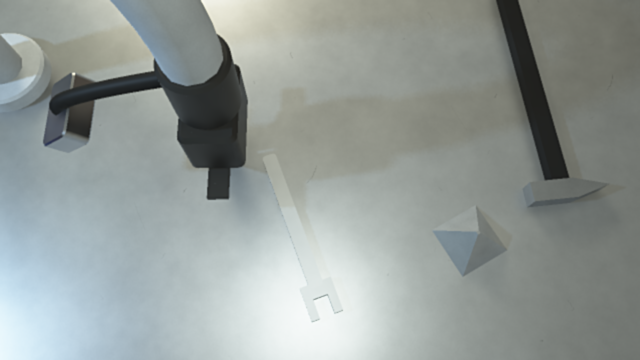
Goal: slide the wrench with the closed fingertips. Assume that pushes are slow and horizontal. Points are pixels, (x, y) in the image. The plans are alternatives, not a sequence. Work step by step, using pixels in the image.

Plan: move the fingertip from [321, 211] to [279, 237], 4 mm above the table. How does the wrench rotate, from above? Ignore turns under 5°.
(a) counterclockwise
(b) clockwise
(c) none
Center of mass: [299, 239]
Looking along the push, its line passes 12 mm right of the center of mass.
Pushing on the right turns it counterclockwise.
Answer: a

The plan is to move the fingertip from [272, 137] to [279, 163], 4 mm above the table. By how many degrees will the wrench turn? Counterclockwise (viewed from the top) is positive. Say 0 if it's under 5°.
Center of mass: [299, 239]
The line of the push goes through the center of mass.
That leaves almost no lever to turn it.
Answer: 0

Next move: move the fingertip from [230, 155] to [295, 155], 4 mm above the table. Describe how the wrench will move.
Center of mass: [299, 239]
Looking along the push, its line passes 91 mm left of the center of mass.
Pushing on the left turns it clockwise.
Answer: It slides, and turns clockwise by about 15° (seen from above).

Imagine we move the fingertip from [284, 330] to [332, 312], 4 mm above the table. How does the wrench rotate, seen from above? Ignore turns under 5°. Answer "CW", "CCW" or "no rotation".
Center of mass: [299, 239]
Looking along the push, its line passes 77 mm right of the center of mass.
Pushing on the right turns it counterclockwise.
Answer: CCW

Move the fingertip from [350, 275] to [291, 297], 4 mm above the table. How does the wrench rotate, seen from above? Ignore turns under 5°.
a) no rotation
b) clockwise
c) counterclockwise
Center of mass: [299, 239]
Looking along the push, its line passes 50 mm left of the center of mass.
Pushing on the left turns it clockwise.
Answer: b
